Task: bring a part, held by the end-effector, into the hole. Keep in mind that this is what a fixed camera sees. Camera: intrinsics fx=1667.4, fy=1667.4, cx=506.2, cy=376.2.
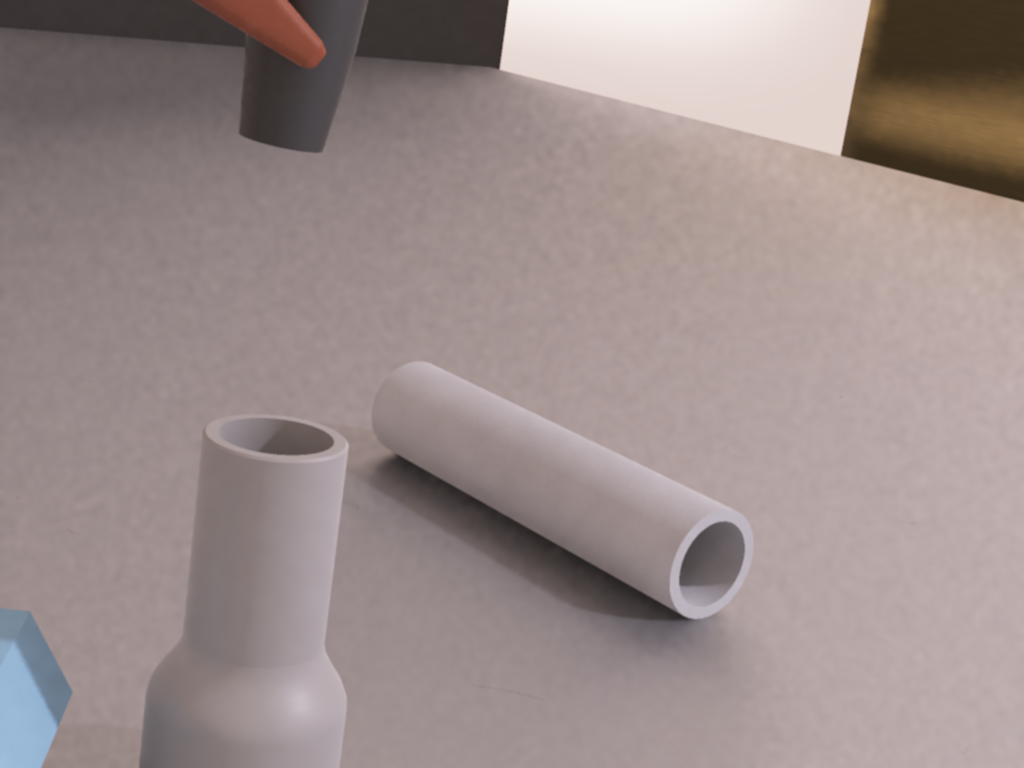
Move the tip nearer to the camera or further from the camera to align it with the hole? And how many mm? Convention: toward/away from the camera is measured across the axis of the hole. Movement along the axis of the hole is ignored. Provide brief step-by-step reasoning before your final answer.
Tip at x=281, y=142, hole at x=276, y=436
Gap along the axis ≈ 42.0 mm
Pushed straight in, it lands at x=254, y=391
Its miss has a component of 41.9 px further from the camera
Scale that way ≈ 1.84 px/mm
Offset = 41.9 / 1.84 = 22.8 mm
Answer: 22.8 mm nearer
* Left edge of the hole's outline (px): x=218, y=430
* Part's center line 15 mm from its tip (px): x=299, y=49
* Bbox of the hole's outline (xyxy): [217, 417, 333, 455]
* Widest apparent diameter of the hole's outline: 116 px
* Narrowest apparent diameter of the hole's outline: 36 px
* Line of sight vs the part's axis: 82°
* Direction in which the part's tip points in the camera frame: [-0.23, 0.94, 0.24]
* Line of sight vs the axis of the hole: 72°
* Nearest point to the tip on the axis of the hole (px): x=306, y=166
